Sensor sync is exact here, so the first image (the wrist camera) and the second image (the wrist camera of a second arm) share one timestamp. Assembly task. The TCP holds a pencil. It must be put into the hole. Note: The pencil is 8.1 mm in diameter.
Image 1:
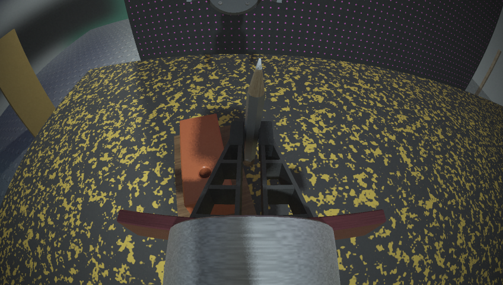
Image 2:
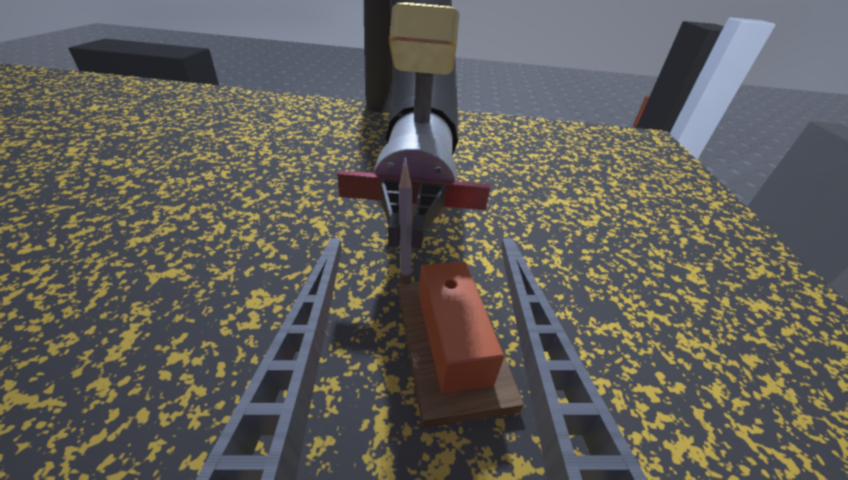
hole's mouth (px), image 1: [204, 172]
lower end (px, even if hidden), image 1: [248, 161]
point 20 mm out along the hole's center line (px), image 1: [199, 155]
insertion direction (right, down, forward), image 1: [0.00, 0.64, 0.77]
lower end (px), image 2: [406, 282]
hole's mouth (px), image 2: [450, 283]
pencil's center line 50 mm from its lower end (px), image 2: [405, 215]
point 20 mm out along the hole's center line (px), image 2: [454, 262]
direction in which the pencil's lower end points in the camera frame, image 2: [-0.01, 0.88, 0.48]
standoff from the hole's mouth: 4 mm
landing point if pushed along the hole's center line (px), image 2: [405, 286]
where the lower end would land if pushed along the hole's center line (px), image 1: [248, 164]

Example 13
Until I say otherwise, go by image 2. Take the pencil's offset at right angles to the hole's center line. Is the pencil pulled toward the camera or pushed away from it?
pulled

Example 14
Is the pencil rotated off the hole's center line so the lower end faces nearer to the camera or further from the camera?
nearer

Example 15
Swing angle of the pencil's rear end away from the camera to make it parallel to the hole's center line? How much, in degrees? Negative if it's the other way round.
-9.6

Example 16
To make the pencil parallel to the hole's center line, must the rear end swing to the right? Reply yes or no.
yes

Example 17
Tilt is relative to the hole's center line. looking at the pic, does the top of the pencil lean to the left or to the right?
left

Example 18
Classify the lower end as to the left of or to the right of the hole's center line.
left

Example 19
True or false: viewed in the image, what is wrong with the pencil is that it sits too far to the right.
False
